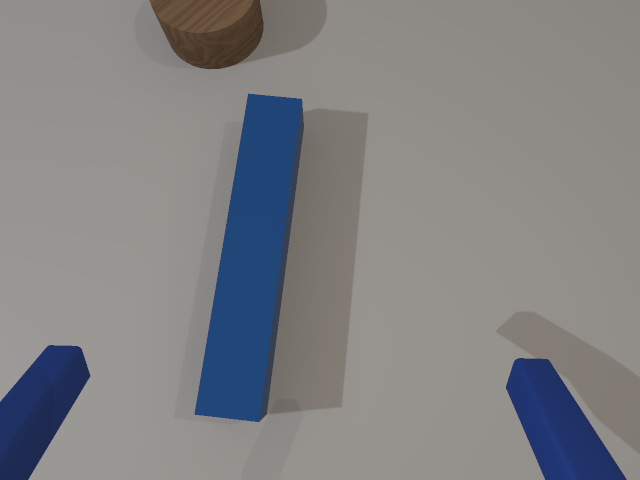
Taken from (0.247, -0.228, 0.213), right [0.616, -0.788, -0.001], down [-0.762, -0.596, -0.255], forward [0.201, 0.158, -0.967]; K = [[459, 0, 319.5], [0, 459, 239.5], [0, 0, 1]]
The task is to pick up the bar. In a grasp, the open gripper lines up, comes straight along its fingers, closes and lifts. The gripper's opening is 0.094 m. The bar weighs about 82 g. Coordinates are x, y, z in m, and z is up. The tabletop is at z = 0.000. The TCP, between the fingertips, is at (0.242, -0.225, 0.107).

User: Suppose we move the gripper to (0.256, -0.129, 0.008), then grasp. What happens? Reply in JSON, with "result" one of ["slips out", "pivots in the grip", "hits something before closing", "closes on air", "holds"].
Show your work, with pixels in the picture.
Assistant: Open fingertips: (66, 208) and (265, 213)
Their height above the table: 0.008 m
Way in: a finger hits the bar at (260, 255).
Answer: {"result": "hits something before closing"}

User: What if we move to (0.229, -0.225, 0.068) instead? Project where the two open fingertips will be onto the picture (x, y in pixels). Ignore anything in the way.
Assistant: (118, 397) and (434, 406)

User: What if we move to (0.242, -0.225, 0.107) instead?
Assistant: (87, 363) and (510, 375)

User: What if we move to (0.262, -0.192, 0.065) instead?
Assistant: (120, 249) and (404, 257)

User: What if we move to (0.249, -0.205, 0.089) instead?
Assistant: (86, 296) and (433, 306)
